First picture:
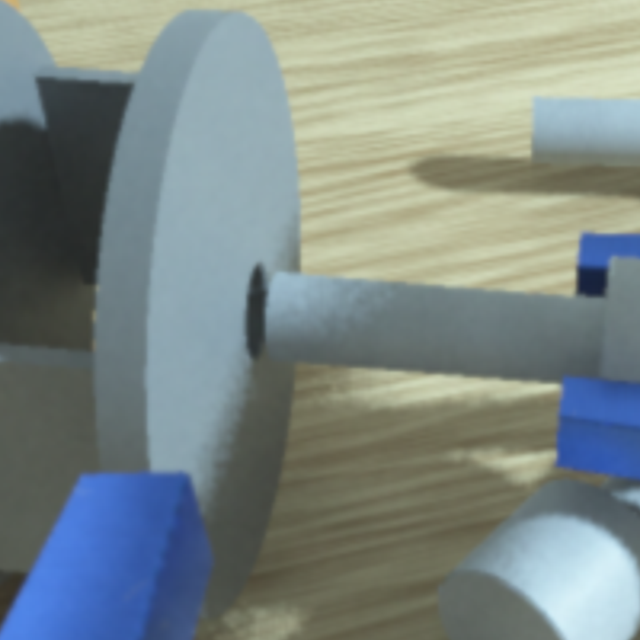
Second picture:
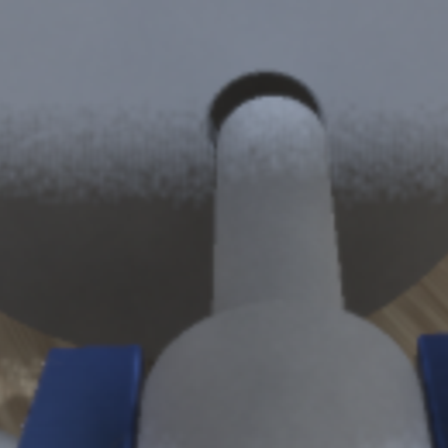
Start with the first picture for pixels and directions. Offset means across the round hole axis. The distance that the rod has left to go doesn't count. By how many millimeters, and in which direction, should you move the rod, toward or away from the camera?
1.4 mm toward the camera
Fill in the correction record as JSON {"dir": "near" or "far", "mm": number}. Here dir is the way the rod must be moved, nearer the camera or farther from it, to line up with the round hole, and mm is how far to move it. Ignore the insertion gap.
{"dir": "near", "mm": 1.4}
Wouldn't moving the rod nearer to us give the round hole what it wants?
Yes
